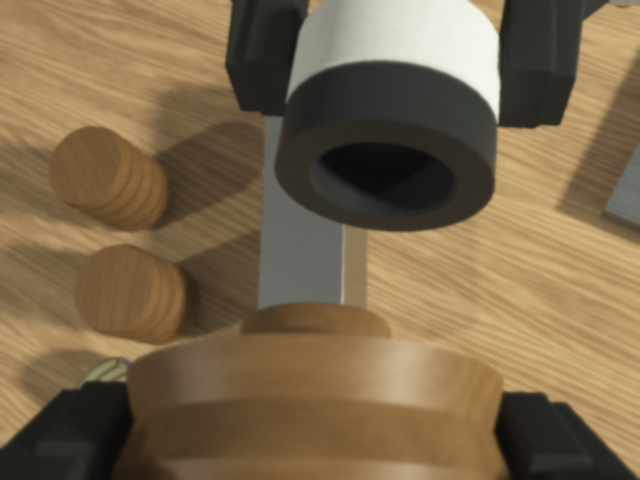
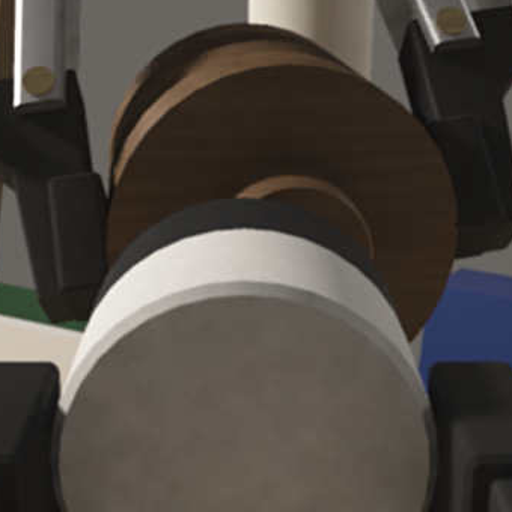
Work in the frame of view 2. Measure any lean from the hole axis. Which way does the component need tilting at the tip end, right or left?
Left

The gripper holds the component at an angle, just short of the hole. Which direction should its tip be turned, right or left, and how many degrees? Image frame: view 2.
Left, 7 degrees

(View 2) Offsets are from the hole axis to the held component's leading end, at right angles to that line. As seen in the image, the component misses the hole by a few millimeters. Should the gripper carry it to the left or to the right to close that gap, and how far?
To the left, 7 mm

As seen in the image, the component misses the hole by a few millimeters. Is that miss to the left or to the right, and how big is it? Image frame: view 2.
To the right, 7 mm

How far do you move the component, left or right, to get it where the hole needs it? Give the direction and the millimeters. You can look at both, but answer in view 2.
7 mm left
